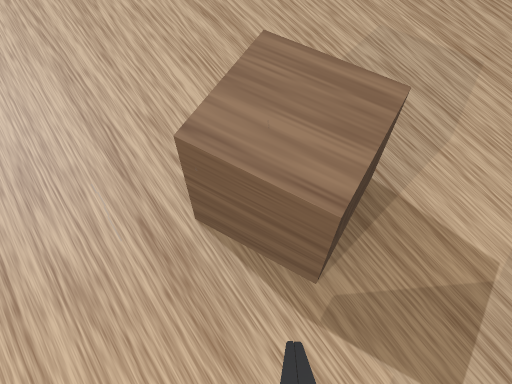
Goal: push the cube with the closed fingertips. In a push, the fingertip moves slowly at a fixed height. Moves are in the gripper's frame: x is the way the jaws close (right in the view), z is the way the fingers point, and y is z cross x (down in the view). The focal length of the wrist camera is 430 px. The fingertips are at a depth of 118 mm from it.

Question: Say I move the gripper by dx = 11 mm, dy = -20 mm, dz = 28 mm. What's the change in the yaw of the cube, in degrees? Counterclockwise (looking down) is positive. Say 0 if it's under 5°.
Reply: 13
